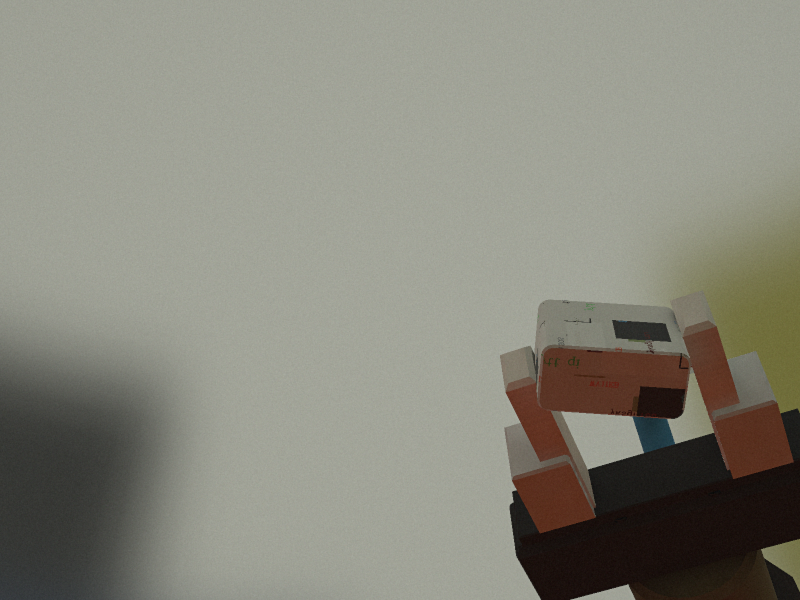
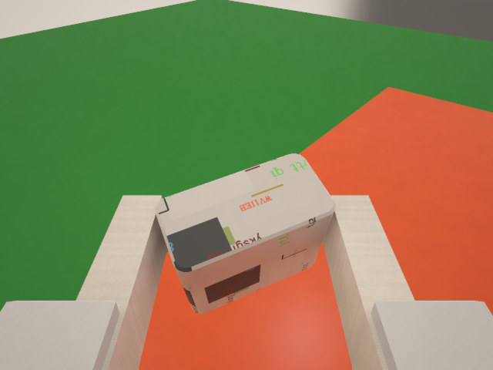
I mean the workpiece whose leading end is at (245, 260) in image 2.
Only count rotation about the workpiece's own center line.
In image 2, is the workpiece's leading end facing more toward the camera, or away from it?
Away
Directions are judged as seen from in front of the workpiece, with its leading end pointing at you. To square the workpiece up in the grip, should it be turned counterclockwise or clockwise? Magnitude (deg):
24 degrees counterclockwise
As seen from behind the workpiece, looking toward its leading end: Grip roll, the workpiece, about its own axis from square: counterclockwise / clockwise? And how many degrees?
24 degrees counterclockwise
